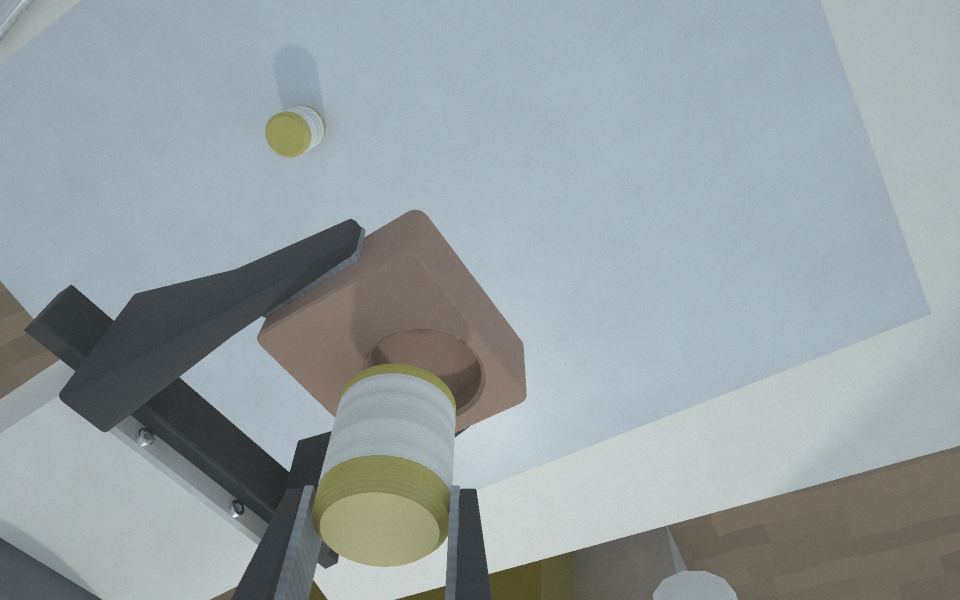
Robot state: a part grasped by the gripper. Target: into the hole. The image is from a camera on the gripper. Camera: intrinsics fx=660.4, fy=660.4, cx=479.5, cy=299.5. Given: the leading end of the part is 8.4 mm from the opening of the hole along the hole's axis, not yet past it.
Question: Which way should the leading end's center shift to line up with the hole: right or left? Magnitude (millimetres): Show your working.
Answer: Leading end at [399, 401], hole at [423, 377]
Gap along the axis ≈ 8.4 mm
Pushed straight in, it lands at [403, 378]
Its miss has a component of 20.3 px left
Scale that way ≈ 4.07 px/mm
Offset = 20.3 / 4.07 = 5.0 mm
So: right, 5.0 mm

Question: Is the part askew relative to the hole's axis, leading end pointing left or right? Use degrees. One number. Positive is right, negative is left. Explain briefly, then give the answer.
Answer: Leading end at [399, 401]
30 mm back along its center line: [383, 506]
If it were straight, that would be at [381, 505]
The difference has a component of 1.9 px right
At about 5.06 px/mm, that's 1.9 / 5.06 = 0.4 mm
Its tail end leans asin(0.4 / 30) = 1° that way, so its leading end points left
So: -1

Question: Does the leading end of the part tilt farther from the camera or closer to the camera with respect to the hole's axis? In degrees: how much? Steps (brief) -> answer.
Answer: If it were straight, the part would be seen about 44° from end-on
It's seen about 44° from end-on
Its tail end leans 44 - 44 = 0°
So: 0°

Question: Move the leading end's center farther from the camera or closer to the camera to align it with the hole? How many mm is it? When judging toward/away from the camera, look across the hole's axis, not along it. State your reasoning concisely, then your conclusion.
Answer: Leading end at [399, 401], hole at [423, 377]
Gap along the axis ≈ 8.4 mm
Pushed straight in, it lands at [403, 378]
Its miss has a component of 3.2 px farther from the camera
Scale that way ≈ 3.07 px/mm
Offset = 3.2 / 3.07 = 1.0 mm
So: closer, 1.0 mm
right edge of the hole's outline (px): [480, 385]
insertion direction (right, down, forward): [0.02, -0.56, 0.83]
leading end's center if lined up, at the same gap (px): [420, 401]
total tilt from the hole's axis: 1°
